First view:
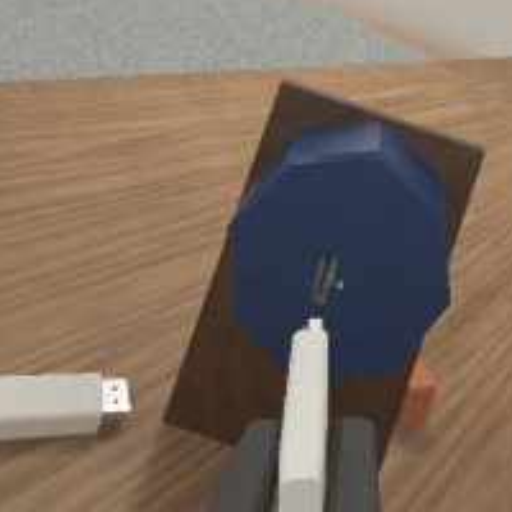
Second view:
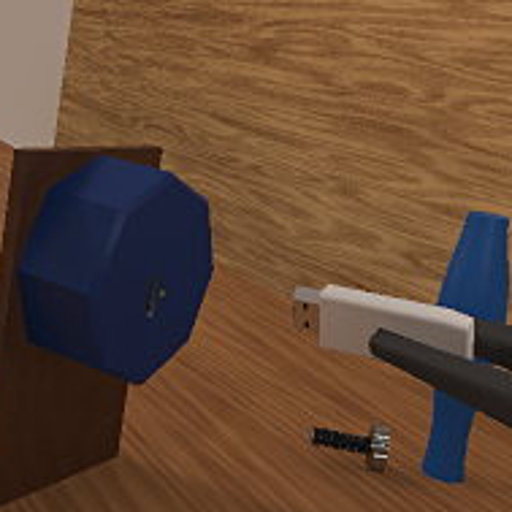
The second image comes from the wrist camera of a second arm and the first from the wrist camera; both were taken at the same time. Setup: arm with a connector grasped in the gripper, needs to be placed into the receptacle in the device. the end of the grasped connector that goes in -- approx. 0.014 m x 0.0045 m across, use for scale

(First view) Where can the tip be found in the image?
(311, 349)

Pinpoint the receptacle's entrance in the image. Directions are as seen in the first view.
(324, 278)

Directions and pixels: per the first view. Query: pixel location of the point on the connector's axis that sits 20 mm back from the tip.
(307, 406)

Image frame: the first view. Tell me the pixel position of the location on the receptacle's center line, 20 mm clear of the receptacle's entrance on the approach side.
(315, 316)

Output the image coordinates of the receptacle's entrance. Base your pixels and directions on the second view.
(152, 295)

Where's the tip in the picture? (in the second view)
(295, 309)

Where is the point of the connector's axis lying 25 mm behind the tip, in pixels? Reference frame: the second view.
(377, 327)

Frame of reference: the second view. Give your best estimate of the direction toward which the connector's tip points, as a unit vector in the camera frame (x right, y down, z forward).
[-0.82, -0.10, 0.57]

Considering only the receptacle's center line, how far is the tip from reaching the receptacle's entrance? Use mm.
51.4 mm

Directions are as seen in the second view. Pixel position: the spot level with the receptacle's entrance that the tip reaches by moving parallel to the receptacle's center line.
(156, 265)

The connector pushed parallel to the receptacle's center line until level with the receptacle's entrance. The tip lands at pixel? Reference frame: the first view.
(334, 245)

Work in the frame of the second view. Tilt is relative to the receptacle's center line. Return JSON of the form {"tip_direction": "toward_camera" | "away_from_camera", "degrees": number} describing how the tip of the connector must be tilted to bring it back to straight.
{"tip_direction": "away_from_camera", "degrees": 3.4}

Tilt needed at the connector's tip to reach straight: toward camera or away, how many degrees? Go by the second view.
Away, 3.4°

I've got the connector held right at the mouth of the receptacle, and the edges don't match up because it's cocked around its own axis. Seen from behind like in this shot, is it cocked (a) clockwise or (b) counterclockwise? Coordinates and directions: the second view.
b

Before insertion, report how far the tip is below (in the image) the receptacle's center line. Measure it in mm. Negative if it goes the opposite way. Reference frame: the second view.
-10.1

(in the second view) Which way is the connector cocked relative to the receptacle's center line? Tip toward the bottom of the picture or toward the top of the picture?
Down

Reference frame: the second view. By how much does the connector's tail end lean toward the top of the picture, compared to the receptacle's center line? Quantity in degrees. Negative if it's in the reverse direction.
4.8

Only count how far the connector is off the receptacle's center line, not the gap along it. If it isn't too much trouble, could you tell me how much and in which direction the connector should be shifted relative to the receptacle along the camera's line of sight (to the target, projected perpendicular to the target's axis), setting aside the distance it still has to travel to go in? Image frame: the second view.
3.4 mm away from the camera

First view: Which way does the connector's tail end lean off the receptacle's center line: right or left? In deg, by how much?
5.0° right
